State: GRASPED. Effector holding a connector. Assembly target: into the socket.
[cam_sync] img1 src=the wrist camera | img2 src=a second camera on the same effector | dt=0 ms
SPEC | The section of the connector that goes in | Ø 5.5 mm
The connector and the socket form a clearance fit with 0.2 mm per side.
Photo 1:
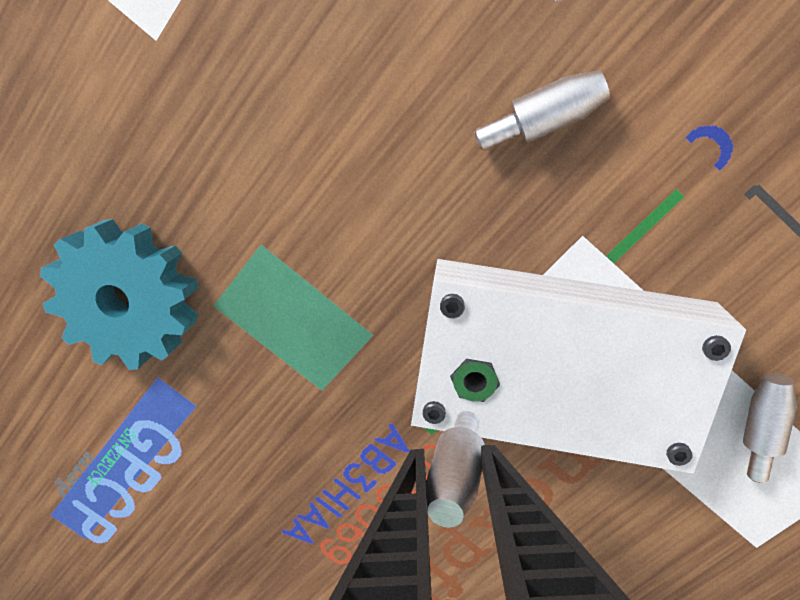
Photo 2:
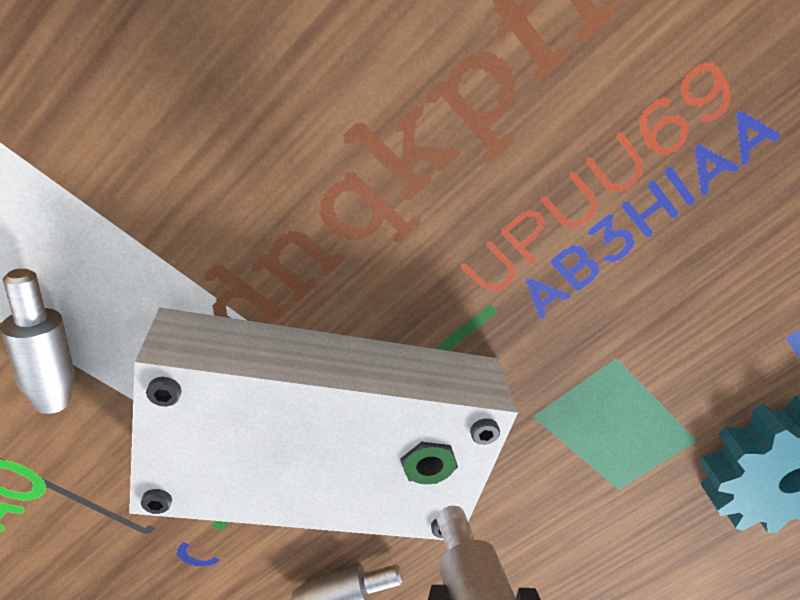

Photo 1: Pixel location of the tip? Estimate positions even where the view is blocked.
[468, 418]
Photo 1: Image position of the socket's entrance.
[475, 382]
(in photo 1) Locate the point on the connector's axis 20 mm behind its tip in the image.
[455, 473]
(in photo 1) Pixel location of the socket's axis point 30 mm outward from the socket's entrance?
[475, 450]
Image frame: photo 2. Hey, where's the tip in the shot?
[449, 512]
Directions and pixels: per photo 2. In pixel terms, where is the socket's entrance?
[429, 466]
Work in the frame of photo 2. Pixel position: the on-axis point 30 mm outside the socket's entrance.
[452, 598]
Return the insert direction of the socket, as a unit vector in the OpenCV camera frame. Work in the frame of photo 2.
[-0.09, -0.53, 0.84]
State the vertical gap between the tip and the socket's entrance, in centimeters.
1.4
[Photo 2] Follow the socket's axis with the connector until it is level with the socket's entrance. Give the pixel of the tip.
[438, 458]
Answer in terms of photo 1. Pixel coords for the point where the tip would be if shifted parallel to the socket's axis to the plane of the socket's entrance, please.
[468, 389]
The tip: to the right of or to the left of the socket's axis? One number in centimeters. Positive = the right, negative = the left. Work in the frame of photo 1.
-0.2
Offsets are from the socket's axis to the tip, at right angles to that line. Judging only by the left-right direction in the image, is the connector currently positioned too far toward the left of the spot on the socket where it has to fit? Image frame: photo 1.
Yes
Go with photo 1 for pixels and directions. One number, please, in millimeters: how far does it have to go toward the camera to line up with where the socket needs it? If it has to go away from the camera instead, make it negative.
+2 mm
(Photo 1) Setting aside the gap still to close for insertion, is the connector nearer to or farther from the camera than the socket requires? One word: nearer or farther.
farther
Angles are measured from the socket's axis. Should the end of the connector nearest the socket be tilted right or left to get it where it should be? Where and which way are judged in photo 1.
left
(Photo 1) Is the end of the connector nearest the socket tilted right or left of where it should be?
right
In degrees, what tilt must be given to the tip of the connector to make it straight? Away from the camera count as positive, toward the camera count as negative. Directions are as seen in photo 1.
+3°
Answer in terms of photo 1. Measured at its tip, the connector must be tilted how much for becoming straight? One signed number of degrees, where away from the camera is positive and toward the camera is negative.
+3°
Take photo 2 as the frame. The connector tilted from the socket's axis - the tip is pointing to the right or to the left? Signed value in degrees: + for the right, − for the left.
-8
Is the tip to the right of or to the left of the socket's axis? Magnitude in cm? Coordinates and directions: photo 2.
0.2 cm right
